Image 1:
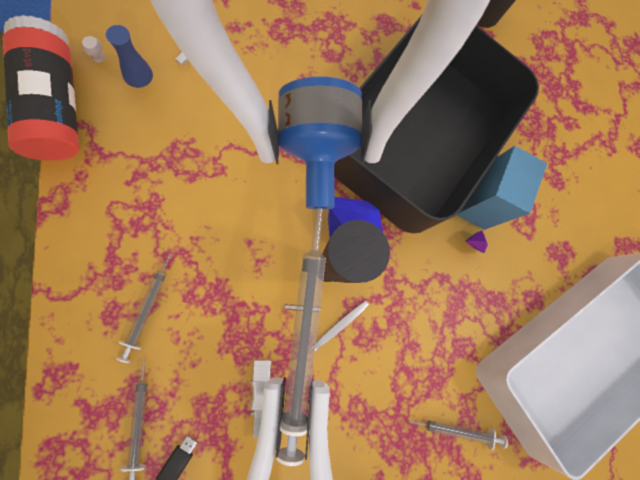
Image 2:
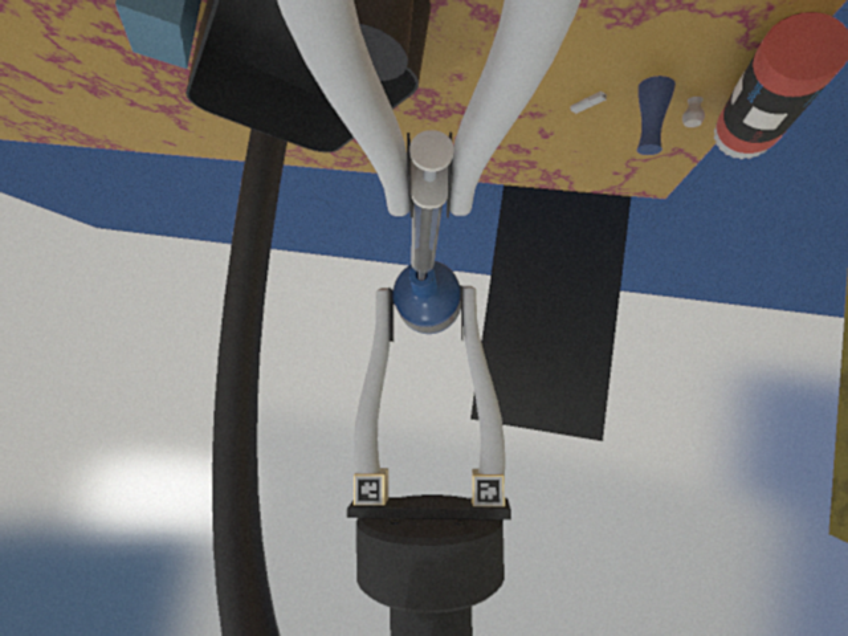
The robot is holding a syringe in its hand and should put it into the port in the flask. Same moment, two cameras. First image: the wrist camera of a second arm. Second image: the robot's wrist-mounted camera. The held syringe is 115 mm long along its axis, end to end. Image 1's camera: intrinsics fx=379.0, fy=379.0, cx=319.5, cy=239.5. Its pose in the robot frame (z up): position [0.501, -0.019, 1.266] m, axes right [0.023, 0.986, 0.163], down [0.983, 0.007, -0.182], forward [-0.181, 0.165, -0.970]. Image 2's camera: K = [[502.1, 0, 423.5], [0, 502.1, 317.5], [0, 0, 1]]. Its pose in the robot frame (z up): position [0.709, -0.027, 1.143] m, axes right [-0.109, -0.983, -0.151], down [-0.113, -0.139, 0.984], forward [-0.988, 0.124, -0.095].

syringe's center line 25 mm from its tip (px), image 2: x=423, y=260
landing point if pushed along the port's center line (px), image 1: x=320, y=207
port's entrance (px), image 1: x=320, y=207

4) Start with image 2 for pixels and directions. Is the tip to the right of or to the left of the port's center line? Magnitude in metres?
left, 0.0005 m
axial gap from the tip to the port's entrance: 0.0003 m
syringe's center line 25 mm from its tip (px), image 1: x=313, y=261
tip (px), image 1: x=320, y=208
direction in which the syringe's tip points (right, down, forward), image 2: [-0.03, 0.26, 0.97]
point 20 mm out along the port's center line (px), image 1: x=320, y=250
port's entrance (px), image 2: x=421, y=274
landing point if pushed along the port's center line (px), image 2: x=421, y=278
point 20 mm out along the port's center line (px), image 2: x=417, y=260
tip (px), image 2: x=421, y=277

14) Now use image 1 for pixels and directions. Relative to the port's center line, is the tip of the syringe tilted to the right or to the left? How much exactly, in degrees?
right, 6.8 deg
